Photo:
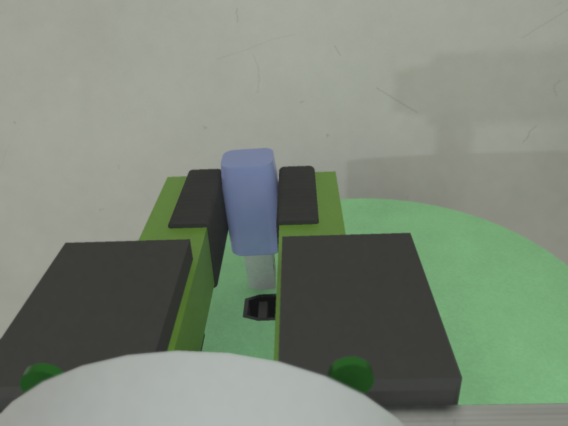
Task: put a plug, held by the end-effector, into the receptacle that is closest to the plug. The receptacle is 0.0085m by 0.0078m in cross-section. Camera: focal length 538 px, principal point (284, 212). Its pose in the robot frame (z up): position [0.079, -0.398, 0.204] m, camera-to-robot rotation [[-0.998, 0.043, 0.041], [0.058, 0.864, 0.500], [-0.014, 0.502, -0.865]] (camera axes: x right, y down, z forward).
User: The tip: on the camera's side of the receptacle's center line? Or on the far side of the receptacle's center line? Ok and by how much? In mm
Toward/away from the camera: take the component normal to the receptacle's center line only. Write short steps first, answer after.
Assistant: Tip at (262, 280), receptacle at (262, 307)
Gap along the axis ≈ 2.1 mm
Pushed straight in, it lands at (263, 286)
Its miss has a component of 20.0 px away from the camera
Scale that way ≈ 2.35 px/mm
Offset = 20.0 / 2.35 = 8.5 mm
=> 8.5 mm to the far side
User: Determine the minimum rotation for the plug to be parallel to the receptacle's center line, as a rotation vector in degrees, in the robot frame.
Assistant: [0, 0, -1]
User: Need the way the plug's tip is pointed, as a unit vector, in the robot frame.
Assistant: [-0.02, 1.00, -0.01]
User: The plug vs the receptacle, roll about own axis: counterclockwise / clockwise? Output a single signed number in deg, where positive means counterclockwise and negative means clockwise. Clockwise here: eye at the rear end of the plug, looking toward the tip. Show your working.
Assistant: Across its tip, its midline runs from (249, 281) to (275, 280)
Matched to the receptacle, that would run from (249, 281) to (275, 280)
So it's rolled about 0°
=> 0
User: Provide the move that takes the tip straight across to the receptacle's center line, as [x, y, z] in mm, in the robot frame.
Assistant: [-0.3, 0.0, 8.5]
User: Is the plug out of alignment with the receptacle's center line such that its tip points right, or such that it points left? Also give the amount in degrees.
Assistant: 1 degree right
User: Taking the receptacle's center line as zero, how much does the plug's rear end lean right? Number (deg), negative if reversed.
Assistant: -1
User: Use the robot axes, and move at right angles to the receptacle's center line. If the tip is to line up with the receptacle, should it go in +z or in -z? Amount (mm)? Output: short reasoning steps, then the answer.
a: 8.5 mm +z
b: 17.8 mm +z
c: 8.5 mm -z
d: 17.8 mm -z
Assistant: Move right ≈ -0.7 mm, along [-0.99, 0.00, -0.11]
Move away from the camera ≈ -8.5 mm, along [0.11, 0.00, -0.99]
z: -0.7 × -0.11 + -8.5 × -0.99 = 8.5 mm
=> a
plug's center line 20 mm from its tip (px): (254, 218)
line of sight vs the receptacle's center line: 50 degrees
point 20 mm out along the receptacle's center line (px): (256, 243)
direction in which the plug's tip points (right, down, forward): [0.08, 0.86, 0.51]
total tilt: 1 degree
